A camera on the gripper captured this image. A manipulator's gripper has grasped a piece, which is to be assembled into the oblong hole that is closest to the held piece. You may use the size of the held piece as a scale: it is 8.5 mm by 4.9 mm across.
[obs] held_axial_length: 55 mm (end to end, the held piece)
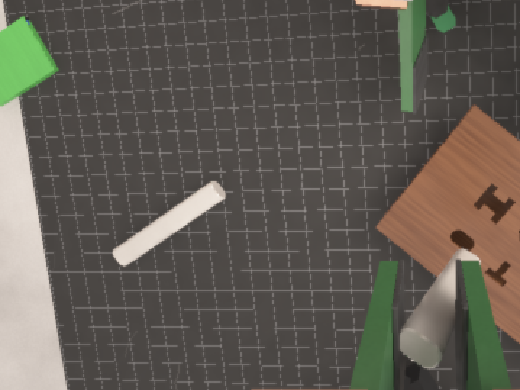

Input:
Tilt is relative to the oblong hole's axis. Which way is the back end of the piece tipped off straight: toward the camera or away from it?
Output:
The back end is tipped toward the camera.

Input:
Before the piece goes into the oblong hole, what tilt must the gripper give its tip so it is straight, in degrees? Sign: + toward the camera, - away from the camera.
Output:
+7°

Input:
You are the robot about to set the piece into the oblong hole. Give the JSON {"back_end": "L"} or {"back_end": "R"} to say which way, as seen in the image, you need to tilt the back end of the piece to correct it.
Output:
{"back_end": "R"}

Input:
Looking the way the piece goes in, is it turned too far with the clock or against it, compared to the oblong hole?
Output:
Against it

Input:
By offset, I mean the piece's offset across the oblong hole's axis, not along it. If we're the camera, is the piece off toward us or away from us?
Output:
toward us

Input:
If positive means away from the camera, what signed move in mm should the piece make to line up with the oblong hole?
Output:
+1.4 mm

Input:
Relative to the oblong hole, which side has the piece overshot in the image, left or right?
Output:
Right

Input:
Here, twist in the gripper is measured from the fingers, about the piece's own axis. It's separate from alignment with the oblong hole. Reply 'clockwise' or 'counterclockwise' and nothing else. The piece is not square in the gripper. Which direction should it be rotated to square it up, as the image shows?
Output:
counterclockwise
